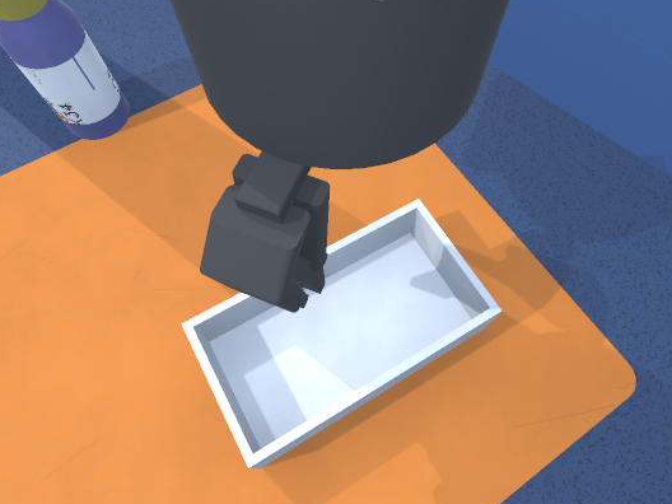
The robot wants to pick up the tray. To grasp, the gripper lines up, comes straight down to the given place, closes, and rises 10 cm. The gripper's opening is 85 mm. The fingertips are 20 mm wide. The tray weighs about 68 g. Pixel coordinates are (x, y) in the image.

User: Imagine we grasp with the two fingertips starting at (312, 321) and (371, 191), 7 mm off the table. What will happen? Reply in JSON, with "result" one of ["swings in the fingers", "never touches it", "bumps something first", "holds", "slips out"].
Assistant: {"result": "holds"}
